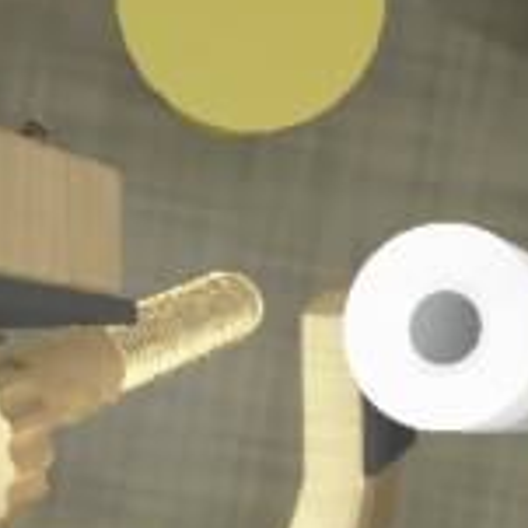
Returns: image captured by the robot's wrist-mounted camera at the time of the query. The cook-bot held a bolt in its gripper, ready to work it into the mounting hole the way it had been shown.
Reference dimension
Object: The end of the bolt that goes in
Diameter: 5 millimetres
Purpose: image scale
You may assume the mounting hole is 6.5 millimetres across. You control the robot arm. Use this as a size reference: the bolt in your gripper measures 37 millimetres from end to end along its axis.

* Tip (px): x=231, y=305
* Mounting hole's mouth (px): x=440, y=327
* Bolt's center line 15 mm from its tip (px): x=127, y=350
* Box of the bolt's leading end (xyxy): [200, 272, 263, 339]
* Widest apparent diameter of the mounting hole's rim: 77 px
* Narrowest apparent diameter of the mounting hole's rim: 73 px
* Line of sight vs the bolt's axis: 27°
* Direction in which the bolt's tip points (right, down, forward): [0.42, -0.24, 0.87]
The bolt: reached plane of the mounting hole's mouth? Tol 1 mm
No
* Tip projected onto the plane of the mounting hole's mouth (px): x=362, y=331
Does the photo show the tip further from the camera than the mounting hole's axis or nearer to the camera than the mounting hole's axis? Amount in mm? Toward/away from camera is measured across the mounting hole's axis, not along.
6.8 mm further
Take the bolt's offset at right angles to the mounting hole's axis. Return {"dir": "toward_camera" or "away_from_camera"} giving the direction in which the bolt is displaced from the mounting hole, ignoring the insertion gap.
{"dir": "away_from_camera"}
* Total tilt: 15°
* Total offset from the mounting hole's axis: 7.0 mm
